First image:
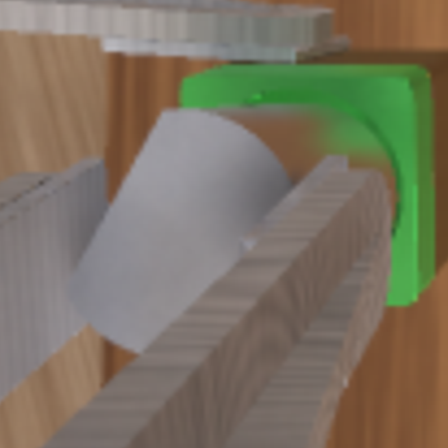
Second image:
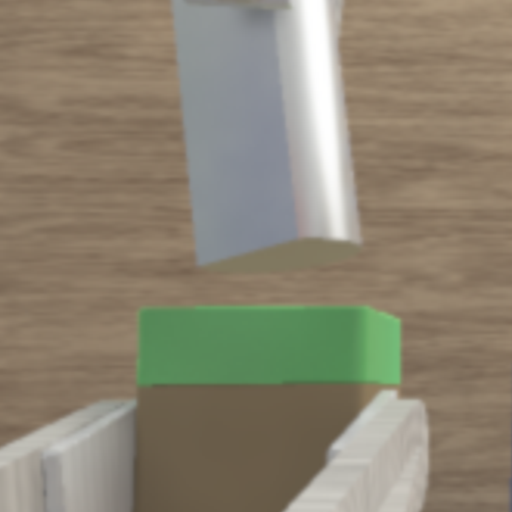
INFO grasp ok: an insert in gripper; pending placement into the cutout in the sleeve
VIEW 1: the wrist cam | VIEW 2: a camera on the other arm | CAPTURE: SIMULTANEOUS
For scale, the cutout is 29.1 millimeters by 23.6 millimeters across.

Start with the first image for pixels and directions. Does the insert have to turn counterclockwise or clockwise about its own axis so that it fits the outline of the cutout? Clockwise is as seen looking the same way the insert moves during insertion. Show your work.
Across its leading end, its midline runs from [254, 282] to [346, 114]
Matched to the cutout, that would run from [299, 294] to [301, 102]
So it's rolled about 28° clockwise
Answer: Counterclockwise
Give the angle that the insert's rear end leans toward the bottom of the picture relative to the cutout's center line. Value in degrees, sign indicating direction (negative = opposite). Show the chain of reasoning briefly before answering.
Leading end at [300, 198]
30 mm back along its center line: [232, 217]
If it were straight, that would be at [220, 253]
The difference has a component of 35.0 px toward the top of the picture
At about 8.58 px/mm, that's 35.0 / 8.58 = 4.1 mm
Its rear end leans asin(4.1 / 30) = 8° that way, so its leading end points toward the bottom of the picture
Answer: -8
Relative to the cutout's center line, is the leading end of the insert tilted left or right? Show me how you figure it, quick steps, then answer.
Leading end at [300, 198]
30 mm back along its center line: [232, 217]
If it were straight, that would be at [220, 253]
The difference has a component of 12.3 px right
At about 8.68 px/mm, that's 12.3 / 8.68 = 1.4 mm
Its rear end leans asin(1.4 / 30) = 3° that way, so its leading end points left
Answer: Left
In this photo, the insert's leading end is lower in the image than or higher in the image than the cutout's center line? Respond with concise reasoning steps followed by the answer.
Leading end at [300, 198], cutout at [298, 191]
Gap along the axis ≈ 9.4 mm
Pushed straight in, it lands at [321, 184]
Its miss has a component of 7.7 px toward the top of the picture
Scale that way ≈ 7.08 px/mm
Offset = 7.7 / 7.08 = 1.1 mm
Answer: Higher
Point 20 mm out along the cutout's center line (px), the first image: [250, 223]
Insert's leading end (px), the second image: [280, 256]
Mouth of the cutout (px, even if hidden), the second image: [280, 314]
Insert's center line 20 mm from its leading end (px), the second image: [267, 135]
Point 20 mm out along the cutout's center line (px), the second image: [283, 187]
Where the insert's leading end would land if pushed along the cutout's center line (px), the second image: [279, 315]
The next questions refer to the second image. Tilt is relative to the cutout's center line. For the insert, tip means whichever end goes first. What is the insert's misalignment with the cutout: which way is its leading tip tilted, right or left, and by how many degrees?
Right, 7 degrees
